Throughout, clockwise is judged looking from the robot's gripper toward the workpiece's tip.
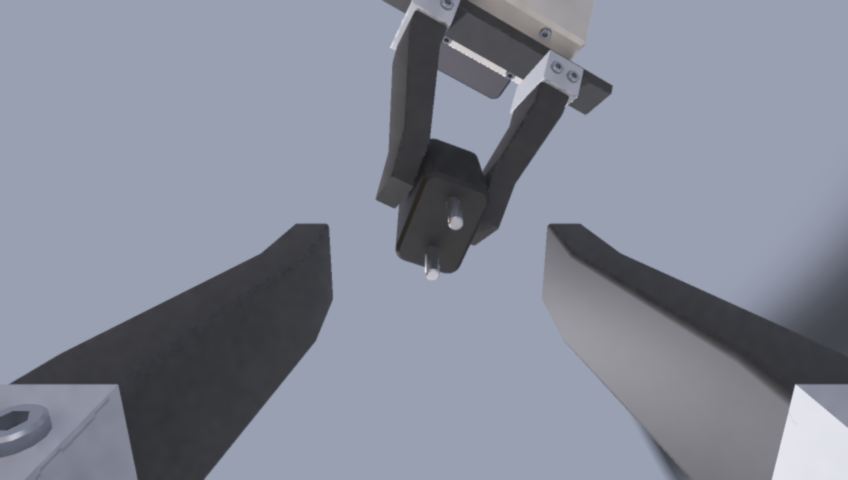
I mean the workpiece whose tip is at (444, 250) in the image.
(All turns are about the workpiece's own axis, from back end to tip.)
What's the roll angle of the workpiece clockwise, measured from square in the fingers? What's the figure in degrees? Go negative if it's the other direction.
+7
